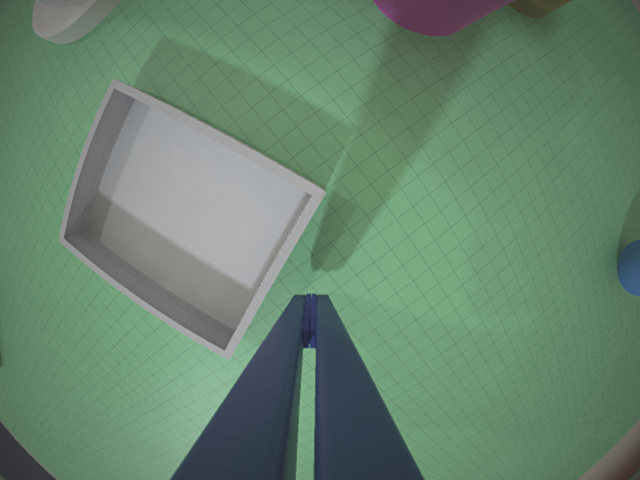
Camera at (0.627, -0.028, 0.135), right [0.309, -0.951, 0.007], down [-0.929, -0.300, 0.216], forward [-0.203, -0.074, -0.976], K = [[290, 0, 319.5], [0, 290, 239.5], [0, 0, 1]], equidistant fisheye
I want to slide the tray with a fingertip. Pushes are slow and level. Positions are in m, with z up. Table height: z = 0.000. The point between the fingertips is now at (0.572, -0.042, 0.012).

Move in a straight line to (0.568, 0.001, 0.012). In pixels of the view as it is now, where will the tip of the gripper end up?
(220, 280)

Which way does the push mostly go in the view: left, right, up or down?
left

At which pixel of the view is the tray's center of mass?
(173, 214)

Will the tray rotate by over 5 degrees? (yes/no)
yes

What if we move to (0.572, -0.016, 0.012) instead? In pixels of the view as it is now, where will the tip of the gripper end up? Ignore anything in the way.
(256, 284)

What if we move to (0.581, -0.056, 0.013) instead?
(346, 294)

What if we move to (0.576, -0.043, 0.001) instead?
(315, 287)

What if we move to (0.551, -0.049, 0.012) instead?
(311, 341)
